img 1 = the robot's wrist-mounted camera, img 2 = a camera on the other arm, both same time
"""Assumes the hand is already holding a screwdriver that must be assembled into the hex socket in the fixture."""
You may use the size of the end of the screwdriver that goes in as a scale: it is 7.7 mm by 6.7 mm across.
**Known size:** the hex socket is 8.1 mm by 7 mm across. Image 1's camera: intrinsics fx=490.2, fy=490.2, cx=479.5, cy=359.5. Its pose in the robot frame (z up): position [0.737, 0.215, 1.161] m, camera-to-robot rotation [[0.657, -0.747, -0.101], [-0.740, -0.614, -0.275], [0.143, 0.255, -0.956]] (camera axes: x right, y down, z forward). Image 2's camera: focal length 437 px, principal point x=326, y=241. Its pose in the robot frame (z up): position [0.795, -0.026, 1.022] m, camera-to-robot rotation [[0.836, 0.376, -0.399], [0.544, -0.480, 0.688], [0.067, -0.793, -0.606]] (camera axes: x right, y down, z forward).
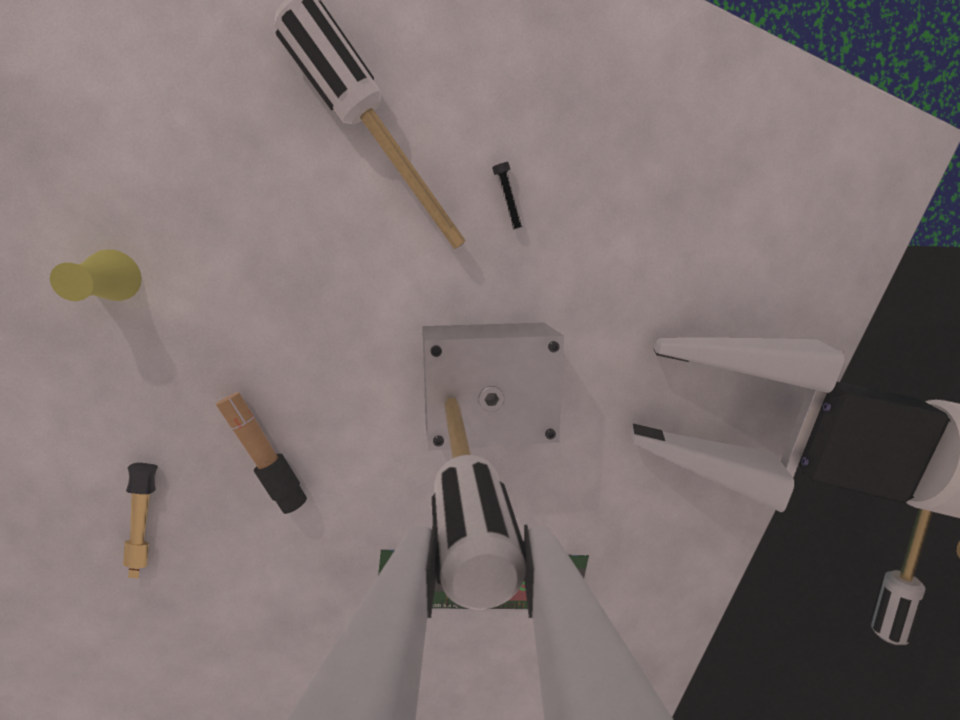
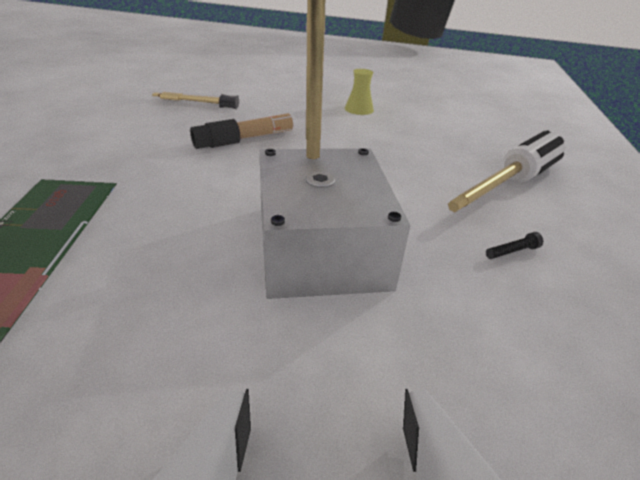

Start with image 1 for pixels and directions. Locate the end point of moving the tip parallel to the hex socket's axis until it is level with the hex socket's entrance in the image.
x=451, y=403
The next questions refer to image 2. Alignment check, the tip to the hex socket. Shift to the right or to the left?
right
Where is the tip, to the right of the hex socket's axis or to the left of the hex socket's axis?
left
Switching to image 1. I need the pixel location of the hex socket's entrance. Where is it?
x=491, y=399
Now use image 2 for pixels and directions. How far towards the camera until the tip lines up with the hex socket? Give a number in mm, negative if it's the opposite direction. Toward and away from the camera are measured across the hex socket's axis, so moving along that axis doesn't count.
20.7
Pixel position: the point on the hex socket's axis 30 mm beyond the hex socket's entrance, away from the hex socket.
x=324, y=115
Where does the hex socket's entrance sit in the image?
x=320, y=177
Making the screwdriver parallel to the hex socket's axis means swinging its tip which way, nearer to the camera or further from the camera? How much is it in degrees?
1° further
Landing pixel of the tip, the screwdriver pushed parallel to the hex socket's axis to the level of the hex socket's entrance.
x=312, y=157
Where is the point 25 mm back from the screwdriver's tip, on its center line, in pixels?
x=313, y=107
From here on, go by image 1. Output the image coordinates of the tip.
x=451, y=403
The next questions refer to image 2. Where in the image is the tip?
x=312, y=156
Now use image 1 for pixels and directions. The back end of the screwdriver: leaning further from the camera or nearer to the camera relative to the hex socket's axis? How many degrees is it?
1° further
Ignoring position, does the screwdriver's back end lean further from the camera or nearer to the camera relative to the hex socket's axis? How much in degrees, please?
1° further
